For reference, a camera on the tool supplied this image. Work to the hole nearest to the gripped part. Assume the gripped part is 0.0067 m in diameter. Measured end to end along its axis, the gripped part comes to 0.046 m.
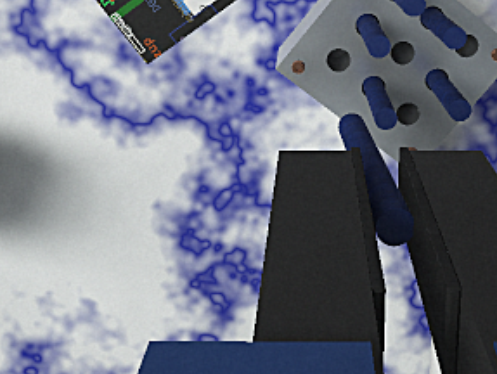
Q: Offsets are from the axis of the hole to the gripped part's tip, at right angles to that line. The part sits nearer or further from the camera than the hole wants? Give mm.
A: Further, 2.3 mm.
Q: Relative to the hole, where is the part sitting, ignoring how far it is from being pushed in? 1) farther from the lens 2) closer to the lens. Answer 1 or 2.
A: 1
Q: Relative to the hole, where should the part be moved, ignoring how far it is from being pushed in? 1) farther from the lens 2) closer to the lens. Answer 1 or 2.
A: 2
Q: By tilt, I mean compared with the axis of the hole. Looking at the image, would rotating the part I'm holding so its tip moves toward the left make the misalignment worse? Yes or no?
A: Yes
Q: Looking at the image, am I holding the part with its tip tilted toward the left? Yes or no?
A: Yes
